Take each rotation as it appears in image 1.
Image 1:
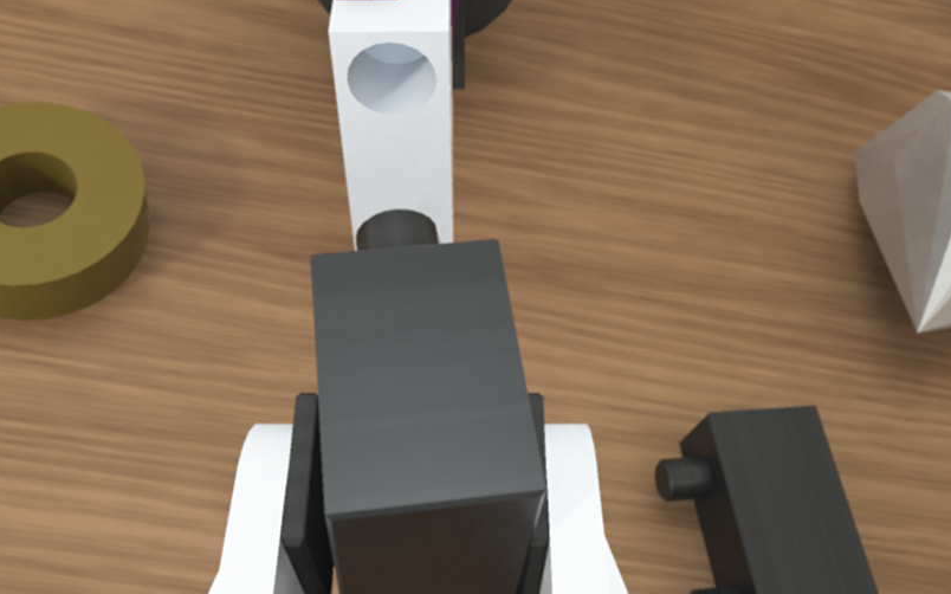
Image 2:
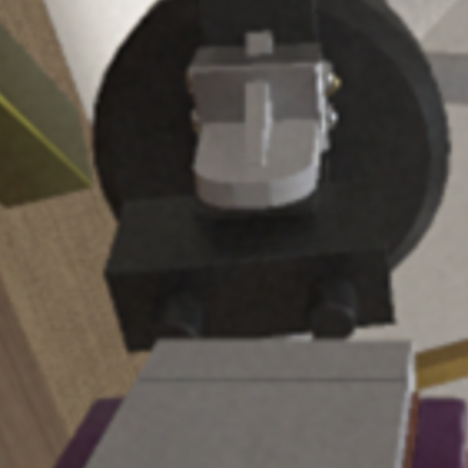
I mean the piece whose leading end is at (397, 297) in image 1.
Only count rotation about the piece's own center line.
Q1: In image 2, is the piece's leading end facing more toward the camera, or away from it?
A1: toward

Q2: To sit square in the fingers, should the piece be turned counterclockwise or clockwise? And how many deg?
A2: 3° counterclockwise

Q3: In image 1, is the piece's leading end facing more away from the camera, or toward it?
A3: away
